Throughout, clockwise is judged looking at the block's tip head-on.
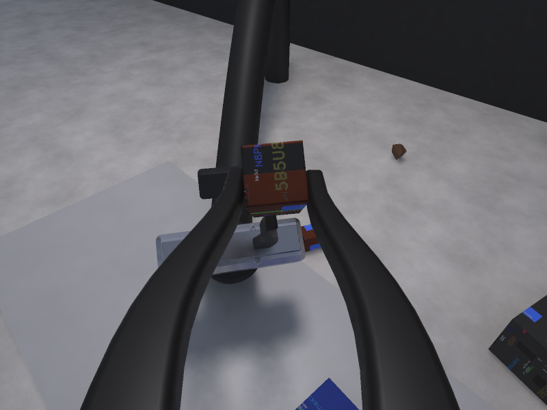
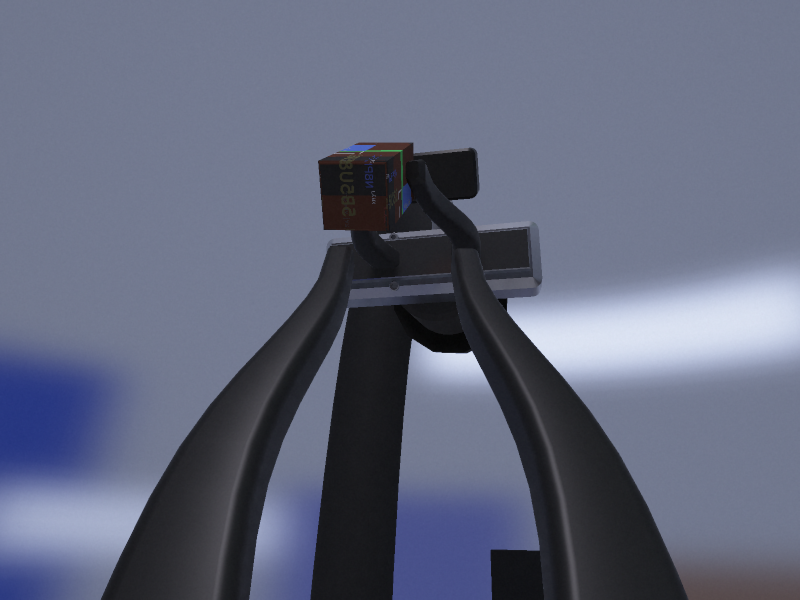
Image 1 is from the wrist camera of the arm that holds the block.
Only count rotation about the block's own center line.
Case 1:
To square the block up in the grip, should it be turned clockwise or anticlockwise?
anticlockwise
